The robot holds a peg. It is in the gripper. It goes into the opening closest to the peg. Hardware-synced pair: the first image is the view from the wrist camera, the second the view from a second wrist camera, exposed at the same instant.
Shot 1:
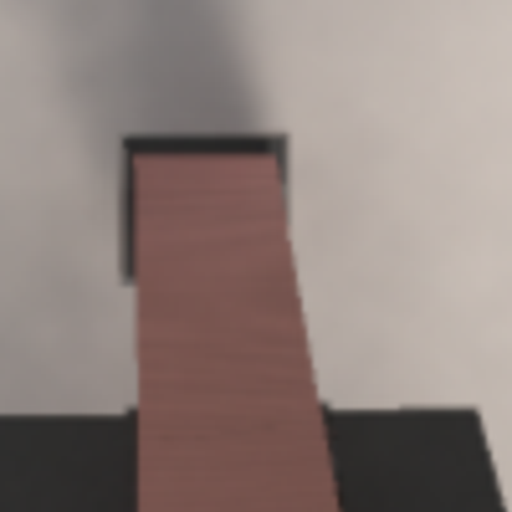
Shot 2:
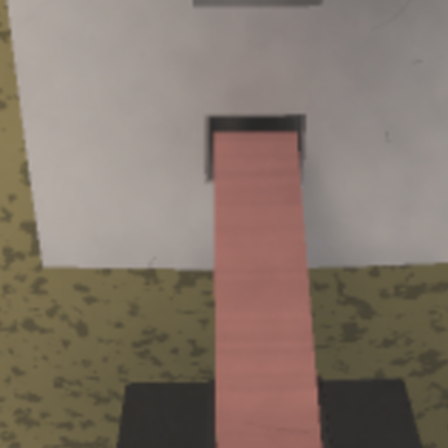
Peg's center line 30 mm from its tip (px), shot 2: (265,412)
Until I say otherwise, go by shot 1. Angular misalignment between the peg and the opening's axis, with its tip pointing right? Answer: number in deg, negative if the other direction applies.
0
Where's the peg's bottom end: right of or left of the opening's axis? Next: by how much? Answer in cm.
0.00 cm
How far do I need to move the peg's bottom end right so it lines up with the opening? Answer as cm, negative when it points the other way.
0.00
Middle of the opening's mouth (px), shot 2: (254,151)
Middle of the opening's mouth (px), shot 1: (204,210)
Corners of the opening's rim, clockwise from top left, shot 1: (124,139), (283,137), (282,279), (125,281)
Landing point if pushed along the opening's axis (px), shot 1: (204,210)
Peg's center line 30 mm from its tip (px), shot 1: (227,466)
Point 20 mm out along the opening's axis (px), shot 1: (216,359)
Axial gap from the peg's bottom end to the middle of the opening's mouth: 0.15 cm
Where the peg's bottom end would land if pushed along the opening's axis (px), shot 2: (254,151)
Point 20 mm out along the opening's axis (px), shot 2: (261,307)
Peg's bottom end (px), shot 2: (254,161)
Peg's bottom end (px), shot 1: (205,220)
